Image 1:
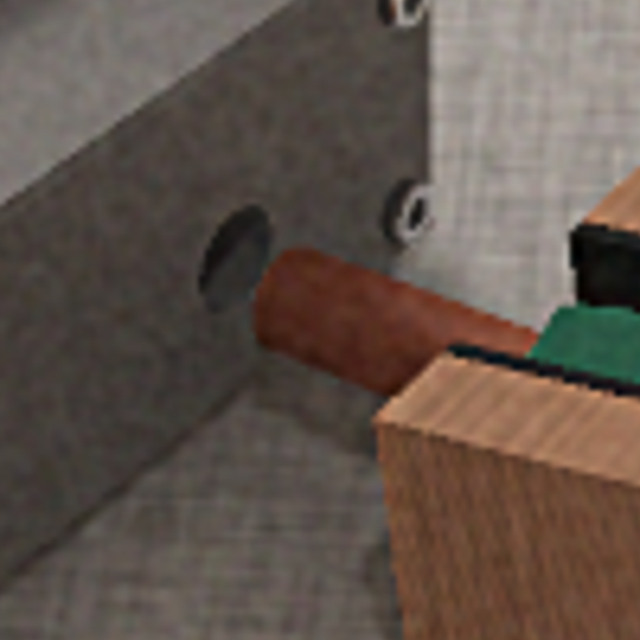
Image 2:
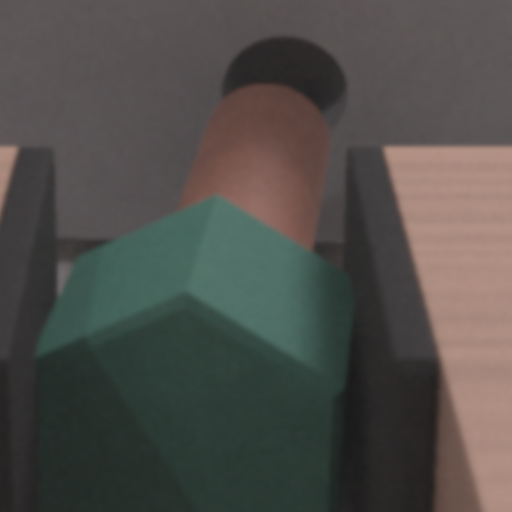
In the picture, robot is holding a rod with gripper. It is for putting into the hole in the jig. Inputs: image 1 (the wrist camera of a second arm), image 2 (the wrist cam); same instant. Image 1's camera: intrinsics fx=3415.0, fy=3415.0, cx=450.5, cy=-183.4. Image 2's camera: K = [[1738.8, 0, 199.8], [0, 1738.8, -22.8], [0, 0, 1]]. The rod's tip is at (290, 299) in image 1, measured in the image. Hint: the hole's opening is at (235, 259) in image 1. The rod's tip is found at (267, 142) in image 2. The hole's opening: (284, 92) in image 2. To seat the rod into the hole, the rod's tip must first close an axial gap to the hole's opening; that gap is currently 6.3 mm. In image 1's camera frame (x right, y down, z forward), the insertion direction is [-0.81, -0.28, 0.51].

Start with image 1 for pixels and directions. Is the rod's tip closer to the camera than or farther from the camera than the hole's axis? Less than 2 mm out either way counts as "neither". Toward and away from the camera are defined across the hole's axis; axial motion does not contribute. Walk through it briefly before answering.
Image 1: tip at (290, 299), hole at (235, 259)
Image 2: tip at (267, 142), hole at (284, 92)
Let g be the gap along the axis, d the offset away from image 1's camera, and s the offset downward in image 1
s ≈ 1.1 mm
In image 1 it looks 5.2 mm out along the axis: 0.85 g + 0.52 d = 5.2
In image 2 it looks -1.0 mm across the axis (right is positive): 0.76 d - 0.65 s = -1.0
Solving: g = 6.3 mm, d = -0.4 mm
Final answer: neither

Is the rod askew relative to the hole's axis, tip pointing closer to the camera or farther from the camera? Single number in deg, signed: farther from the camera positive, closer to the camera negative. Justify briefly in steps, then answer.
Tip at (290, 299)
10 mm back along its center line: (386, 335)
If it were straight, that would be at (392, 344)
The difference has a component of 8.4 px closer to the camera
At about 6.24 px/mm, that's 8.4 / 6.24 = 1.3 mm
Its tail end leans asin(1.3 / 10) = 7° that way, so its tip points farther from the camera
Final answer: 7

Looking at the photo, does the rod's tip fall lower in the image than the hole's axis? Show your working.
Tip at (290, 299), hole at (235, 259)
Gap along the axis ≈ 6.3 mm
Pushed straight in, it lands at (227, 271)
Its miss has a component of 14.0 px down in the image
Scale that way ≈ 12.7 px/mm
Offset = 14.0 / 12.7 = 1.1 mm
Final answer: yes

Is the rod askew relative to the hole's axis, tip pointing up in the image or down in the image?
down
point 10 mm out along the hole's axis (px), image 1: (335, 303)
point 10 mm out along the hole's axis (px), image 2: (281, 163)
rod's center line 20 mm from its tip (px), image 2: (232, 274)
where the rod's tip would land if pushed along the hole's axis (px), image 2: (270, 99)
